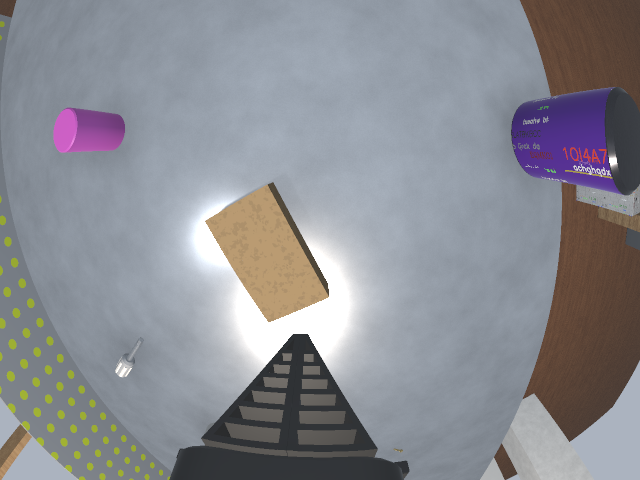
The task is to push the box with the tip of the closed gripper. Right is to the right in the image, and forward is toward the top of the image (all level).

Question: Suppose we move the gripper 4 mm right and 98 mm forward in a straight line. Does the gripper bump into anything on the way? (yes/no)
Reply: no
